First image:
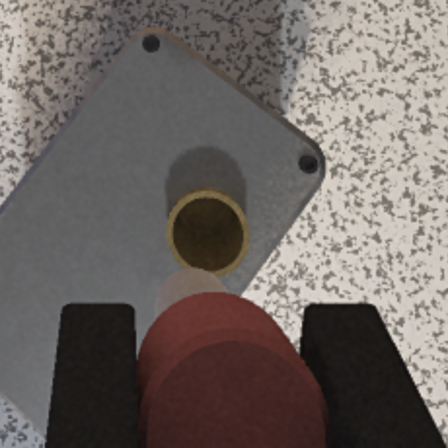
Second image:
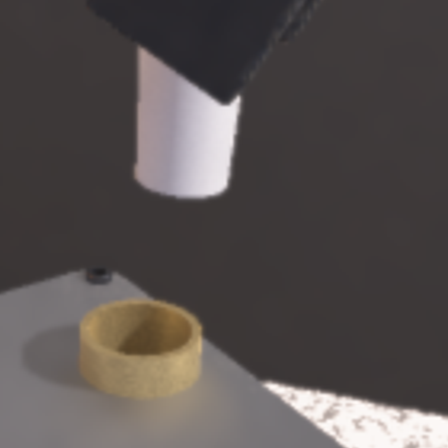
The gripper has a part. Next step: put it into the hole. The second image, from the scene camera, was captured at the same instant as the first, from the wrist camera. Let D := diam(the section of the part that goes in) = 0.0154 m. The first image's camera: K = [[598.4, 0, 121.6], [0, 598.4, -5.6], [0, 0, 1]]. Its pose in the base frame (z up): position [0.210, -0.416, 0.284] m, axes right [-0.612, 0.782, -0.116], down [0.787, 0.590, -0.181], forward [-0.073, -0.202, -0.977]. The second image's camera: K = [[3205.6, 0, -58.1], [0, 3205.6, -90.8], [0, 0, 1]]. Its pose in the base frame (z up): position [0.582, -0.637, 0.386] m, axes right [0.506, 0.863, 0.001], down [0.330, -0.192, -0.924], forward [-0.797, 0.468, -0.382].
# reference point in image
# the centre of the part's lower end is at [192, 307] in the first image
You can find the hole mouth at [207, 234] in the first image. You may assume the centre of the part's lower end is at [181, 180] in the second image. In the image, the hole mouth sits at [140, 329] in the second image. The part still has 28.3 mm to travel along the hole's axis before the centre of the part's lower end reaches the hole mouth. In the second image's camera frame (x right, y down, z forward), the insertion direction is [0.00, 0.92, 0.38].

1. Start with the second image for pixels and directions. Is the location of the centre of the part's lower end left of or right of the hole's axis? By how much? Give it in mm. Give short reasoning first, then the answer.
Tip at [181, 180], hole at [140, 329]
Gap along the axis ≈ 28.3 mm
Pushed straight in, it lands at [176, 348]
Its miss has a component of 36.0 px right
Scale that way ≈ 6.65 px/mm
Offset = 36.0 / 6.65 = 5.4 mm
Final answer: right, 5.4 mm

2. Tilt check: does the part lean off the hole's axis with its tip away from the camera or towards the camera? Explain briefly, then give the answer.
If it were straight, the part would be seen about 63° from end-on
It's seen about 69° from end-on
Its tail end leans 69 - 63 = 6° away from the camera, so its tip points towards the camera
Final answer: towards

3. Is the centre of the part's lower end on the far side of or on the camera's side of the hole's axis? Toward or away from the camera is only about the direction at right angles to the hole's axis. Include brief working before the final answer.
Tip at [181, 180], hole at [140, 329]
Gap along the axis ≈ 28.3 mm
Pushed straight in, it lands at [176, 348]
Its miss has a component of 17.5 px towards the camera
Scale that way ≈ 3.35 px/mm
Offset = 17.5 / 3.35 = 5.2 mm
Final answer: camera's side

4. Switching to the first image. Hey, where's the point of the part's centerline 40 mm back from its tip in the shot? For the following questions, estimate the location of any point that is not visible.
[235, 436]

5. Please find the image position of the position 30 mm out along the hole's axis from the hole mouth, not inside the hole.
[211, 270]

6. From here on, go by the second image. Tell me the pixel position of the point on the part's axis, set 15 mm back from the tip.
[190, 83]

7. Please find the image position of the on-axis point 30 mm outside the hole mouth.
[145, 152]

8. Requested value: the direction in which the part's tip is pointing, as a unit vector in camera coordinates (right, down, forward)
[-0.06, 0.96, 0.28]

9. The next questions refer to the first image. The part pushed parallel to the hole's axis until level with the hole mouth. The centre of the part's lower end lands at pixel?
[192, 265]

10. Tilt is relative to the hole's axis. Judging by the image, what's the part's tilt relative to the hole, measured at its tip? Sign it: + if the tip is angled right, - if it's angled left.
-7°

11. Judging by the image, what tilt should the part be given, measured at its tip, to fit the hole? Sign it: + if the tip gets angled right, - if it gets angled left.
7°
